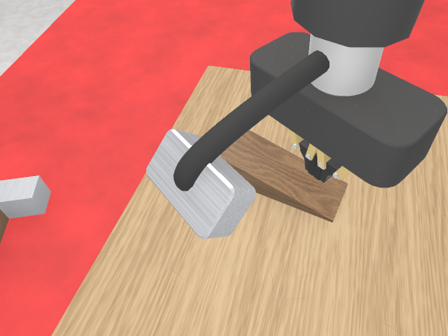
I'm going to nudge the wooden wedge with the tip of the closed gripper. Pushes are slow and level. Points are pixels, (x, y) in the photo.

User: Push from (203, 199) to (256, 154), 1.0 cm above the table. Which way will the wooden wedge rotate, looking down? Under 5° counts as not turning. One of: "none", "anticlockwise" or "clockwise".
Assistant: clockwise
